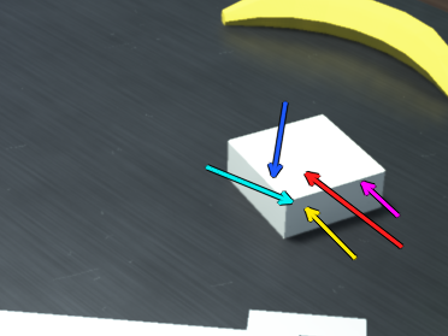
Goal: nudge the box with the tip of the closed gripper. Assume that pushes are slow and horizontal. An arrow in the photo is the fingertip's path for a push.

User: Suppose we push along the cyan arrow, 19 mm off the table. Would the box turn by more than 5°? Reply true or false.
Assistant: true
